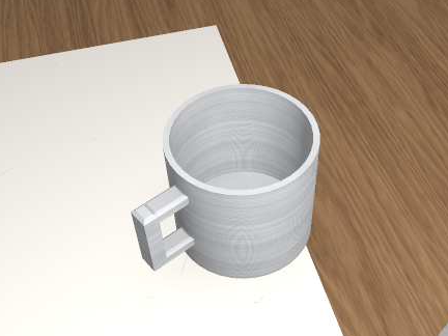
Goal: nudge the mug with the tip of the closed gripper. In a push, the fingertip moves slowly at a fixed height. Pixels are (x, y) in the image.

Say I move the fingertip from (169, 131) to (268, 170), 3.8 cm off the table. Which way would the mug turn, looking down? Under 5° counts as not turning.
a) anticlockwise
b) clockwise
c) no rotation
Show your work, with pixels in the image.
In the image, it goes mostly right.
The center of mass is at (235, 194). Projected to the push's height, it's at (234, 186).
The push's line passes above the center of mass.
Pushing right, above the center of mass, turns it clockwise.
Answer: b
